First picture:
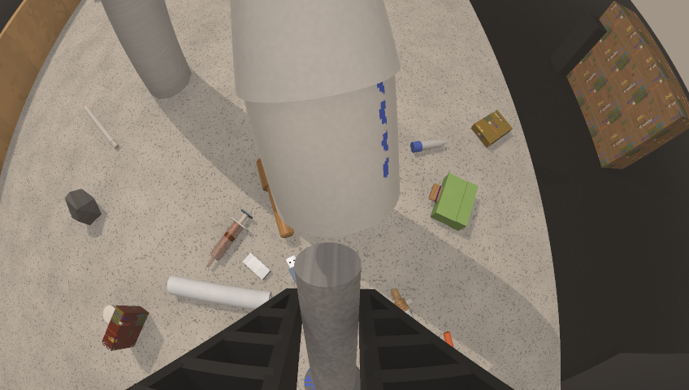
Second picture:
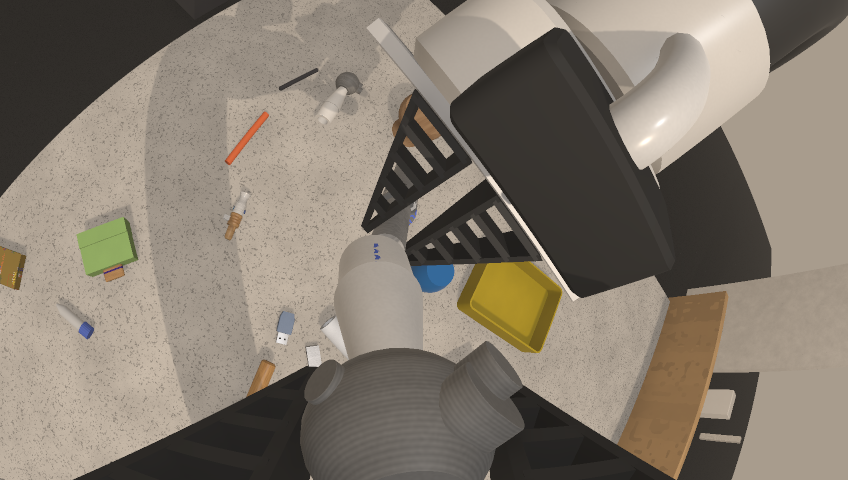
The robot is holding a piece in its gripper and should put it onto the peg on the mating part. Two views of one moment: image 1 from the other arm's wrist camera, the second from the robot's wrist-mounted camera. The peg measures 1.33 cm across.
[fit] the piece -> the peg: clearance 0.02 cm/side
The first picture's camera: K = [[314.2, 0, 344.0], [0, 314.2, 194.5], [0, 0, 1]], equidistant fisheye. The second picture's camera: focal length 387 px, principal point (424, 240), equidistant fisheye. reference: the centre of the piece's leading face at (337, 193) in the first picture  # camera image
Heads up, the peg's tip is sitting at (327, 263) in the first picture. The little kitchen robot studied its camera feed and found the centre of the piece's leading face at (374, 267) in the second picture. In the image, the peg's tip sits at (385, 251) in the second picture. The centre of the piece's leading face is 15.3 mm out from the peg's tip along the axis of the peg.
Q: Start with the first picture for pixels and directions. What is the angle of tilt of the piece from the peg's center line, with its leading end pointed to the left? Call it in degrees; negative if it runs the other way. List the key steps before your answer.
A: Leading end at (337, 193)
20 mm back along its center line: (318, 81)
If it were straight, that would be at (336, 76)
The difference has a component of 17.6 px to the left
At about 6.92 px/mm, that's 17.6 / 6.92 = 2.5 mm
Its rear end leans asin(2.5 / 20) = 7° that way, so its leading end points to the right
Final answer: -7
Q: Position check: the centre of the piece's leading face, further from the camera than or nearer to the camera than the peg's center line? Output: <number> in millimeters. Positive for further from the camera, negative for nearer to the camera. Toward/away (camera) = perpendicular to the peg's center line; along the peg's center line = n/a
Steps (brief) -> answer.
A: The first picture: leading end at (337, 193), peg at (327, 263)
The second picture: leading end at (374, 267), peg at (385, 251)
Let g be the gap along the axis, d the offset away from the first picture's camera, and s the offset to the right in the first picture
s ≈ 2.1 mm
In the first picture it looks 11.8 mm out along the axis: 0.74 g + 0.67 d - 0.02 s = 11.8
In the second picture it looks -2.2 mm across the axis (right is positive): -0.54 d - 0.84 s = -2.2
Solving: g = 15.3 mm, d = 0.8 mm
Final answer: 0.8
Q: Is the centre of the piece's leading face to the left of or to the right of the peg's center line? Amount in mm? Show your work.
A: Leading end at (337, 193), peg at (327, 263)
Gap along the axis ≈ 15.3 mm
Pushed straight on, it lands at (338, 260)
Its miss has a component of 10.6 px to the right
Scale that way ≈ 5.04 px/mm
Offset = 10.6 / 5.04 = 2.1 mm
Final answer: 2.1 mm right
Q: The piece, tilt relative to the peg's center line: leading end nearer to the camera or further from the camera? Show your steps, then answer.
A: If it were straight, the piece would be seen about 61° from end-on
It's seen about 54° from end-on
Its rear end leans 61 - 54 = 7° nearer to the camera, so its leading end points further from the camera
Final answer: Further
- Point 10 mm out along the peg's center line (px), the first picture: (325, 221)
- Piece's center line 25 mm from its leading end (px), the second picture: (379, 309)
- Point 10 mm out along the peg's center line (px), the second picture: (382, 263)
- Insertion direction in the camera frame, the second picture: [0.01, -0.35, 0.94]
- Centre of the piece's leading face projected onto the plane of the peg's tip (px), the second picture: (379, 248)
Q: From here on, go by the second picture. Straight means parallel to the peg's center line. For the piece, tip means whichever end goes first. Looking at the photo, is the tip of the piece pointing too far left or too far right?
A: It's pointing too far left.
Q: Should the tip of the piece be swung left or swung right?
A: It should be swung right.
